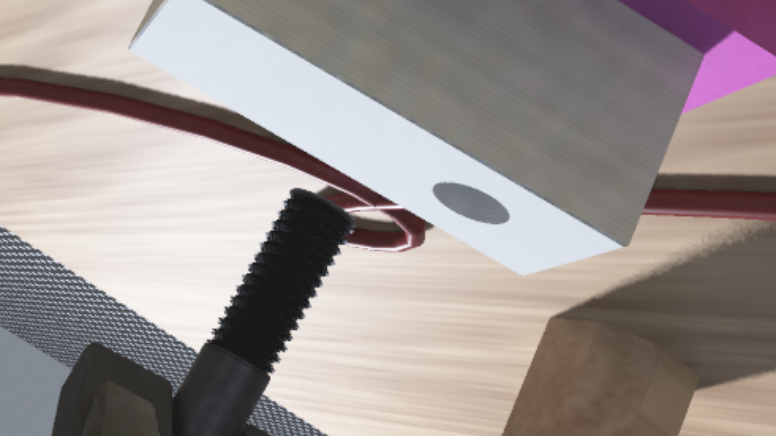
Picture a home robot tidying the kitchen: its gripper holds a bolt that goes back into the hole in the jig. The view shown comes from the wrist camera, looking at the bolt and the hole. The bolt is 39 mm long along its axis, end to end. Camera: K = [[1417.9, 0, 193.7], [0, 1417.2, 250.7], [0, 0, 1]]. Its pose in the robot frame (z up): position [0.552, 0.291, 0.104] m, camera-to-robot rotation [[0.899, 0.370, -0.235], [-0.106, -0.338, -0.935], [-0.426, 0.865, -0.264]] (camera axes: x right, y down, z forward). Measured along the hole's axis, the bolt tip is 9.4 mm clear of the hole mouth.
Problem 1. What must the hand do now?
Tilt the bolt's back end 4° right and 6° towards the camera, pivoting on its tip. Shift the bolt 14.0 mm right and 6.5 mm away from the camera. Then push it straight in.
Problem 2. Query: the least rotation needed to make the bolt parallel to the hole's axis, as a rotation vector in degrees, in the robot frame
[-6, 5, 0]
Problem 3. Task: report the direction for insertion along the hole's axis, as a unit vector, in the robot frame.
[0.00, 0.00, -1.00]
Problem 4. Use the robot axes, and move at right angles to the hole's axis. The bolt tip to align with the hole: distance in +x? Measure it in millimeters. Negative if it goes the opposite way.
13.1
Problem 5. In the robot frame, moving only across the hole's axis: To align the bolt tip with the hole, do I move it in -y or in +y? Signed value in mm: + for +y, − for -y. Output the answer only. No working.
-8.2
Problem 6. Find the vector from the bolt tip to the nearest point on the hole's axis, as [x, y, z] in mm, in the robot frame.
[13.1, -8.2, 0.0]
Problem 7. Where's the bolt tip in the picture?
x=324, y=206
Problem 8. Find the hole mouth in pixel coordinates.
x=470, y=203
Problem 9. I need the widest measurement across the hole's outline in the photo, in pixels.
82
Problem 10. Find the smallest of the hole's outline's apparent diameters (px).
30
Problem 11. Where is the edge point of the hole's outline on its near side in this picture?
x=478, y=189
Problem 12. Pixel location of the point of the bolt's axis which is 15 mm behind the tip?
x=254, y=331
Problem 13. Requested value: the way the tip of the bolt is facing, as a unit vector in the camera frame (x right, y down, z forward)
[0.49, -0.86, 0.15]
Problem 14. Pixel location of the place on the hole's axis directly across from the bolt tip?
x=437, y=278
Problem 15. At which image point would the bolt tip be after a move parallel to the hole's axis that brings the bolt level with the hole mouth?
x=359, y=129
